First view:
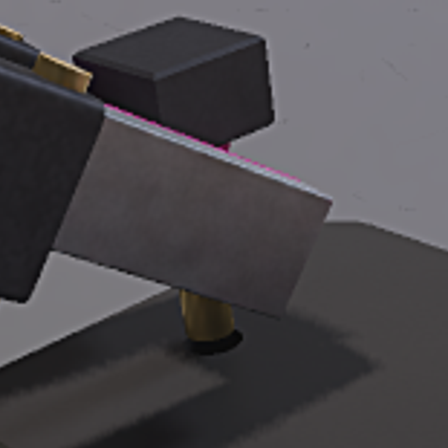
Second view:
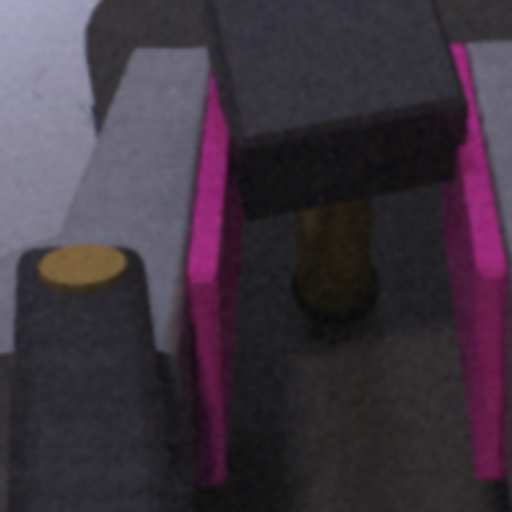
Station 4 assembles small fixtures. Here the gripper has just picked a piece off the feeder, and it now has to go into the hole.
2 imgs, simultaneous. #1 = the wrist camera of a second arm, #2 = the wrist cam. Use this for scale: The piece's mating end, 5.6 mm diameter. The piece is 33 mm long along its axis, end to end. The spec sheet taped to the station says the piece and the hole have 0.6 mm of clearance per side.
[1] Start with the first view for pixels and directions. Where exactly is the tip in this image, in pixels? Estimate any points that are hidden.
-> [209, 329]
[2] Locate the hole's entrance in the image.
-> [213, 340]
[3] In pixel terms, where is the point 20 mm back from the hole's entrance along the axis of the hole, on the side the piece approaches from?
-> [189, 176]
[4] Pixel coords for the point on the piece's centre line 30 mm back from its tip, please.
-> [171, 74]
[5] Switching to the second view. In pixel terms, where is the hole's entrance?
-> [335, 286]
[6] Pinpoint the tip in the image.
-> [333, 279]
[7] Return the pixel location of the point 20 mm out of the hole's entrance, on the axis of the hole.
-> [333, 148]
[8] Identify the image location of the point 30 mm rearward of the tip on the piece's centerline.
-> [330, 57]
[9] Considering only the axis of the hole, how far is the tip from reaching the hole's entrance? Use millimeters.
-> 1 mm
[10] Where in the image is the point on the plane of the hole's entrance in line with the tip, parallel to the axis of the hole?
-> [334, 288]
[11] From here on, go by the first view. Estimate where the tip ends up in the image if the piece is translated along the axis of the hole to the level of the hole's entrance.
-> [211, 340]
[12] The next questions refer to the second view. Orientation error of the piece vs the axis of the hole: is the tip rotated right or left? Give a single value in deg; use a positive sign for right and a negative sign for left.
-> 0
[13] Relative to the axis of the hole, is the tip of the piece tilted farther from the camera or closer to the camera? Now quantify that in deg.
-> 0°
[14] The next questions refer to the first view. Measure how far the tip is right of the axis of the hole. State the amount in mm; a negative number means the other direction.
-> 0
